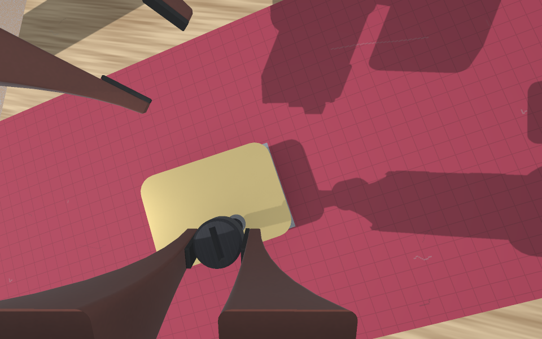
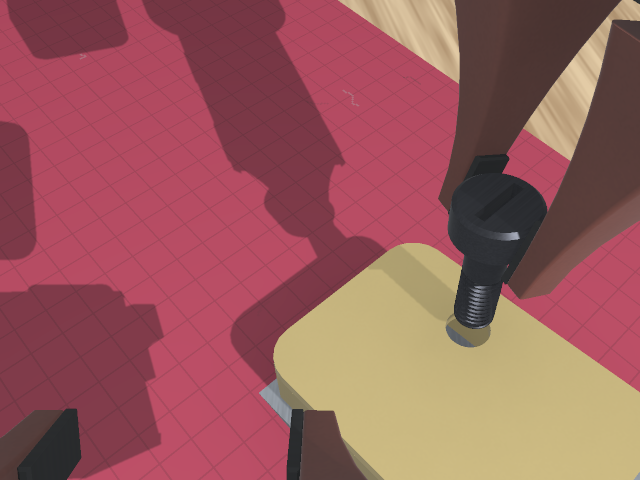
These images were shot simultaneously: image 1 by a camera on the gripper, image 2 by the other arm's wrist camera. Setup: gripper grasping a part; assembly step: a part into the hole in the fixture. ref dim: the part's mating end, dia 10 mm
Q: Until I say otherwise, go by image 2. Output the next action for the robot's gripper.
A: It's lined up and straight, so guide it straight in.
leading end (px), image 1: (234, 226)
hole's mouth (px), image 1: (236, 224)
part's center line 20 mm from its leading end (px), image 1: (227, 233)
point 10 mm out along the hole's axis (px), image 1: (233, 226)
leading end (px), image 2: (473, 313)
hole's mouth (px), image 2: (468, 328)
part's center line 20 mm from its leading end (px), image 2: (485, 262)
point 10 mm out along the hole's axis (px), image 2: (473, 305)
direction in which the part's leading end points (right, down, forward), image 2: [0.05, 0.66, 0.75]
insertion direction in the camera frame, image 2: [0.05, 0.66, 0.75]
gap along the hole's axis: 6 mm
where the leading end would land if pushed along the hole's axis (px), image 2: (470, 327)
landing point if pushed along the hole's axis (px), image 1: (236, 225)
